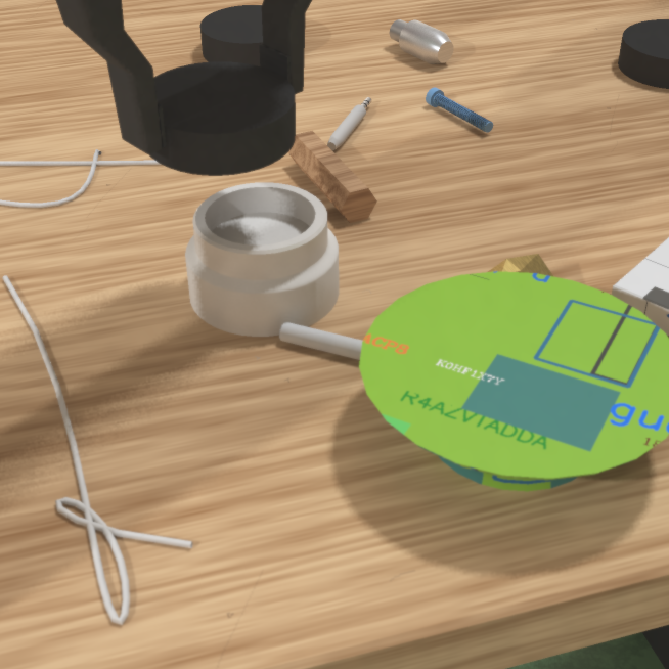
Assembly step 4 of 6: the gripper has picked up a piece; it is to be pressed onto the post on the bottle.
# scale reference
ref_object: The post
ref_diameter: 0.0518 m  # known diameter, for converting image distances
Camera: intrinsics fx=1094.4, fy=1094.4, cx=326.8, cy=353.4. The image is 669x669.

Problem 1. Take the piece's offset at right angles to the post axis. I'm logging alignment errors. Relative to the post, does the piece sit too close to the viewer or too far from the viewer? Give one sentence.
It sits too far from the viewer.
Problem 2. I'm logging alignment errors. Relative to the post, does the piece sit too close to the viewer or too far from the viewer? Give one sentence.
It sits too far from the viewer.
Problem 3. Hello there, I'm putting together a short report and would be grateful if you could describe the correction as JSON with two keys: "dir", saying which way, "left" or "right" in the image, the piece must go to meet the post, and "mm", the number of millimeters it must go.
{"dir": "right", "mm": 13.3}
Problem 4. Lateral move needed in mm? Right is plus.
13.3 mm
